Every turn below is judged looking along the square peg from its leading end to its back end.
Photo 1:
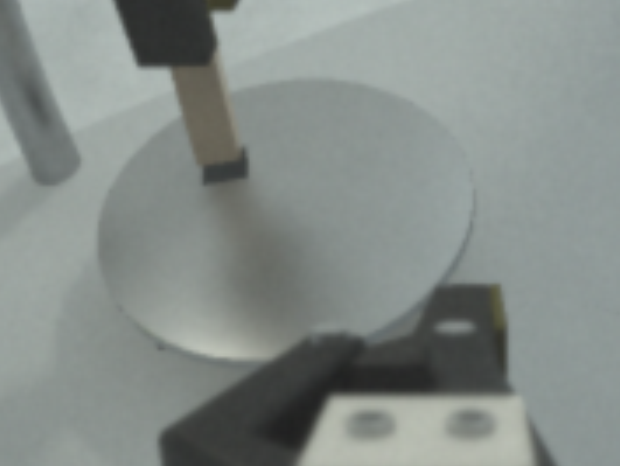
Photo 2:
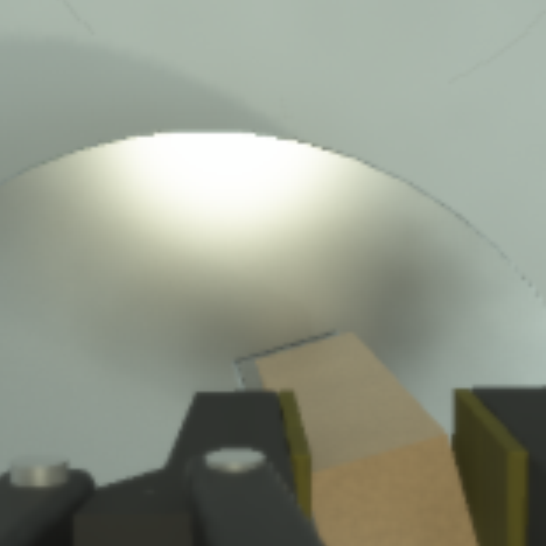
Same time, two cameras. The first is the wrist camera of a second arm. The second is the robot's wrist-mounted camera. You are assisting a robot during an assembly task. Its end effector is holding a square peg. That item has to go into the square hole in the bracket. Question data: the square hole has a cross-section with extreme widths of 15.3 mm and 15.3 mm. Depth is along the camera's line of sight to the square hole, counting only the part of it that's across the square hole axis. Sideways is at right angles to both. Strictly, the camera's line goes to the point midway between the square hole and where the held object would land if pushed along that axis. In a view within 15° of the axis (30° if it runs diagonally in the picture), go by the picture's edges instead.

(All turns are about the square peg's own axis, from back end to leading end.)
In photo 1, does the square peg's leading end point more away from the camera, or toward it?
away

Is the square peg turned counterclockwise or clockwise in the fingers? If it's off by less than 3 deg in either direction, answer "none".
clockwise

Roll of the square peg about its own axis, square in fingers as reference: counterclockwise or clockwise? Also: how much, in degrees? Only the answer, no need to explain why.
clockwise, 15.1 deg

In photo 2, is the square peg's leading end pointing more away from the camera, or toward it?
away
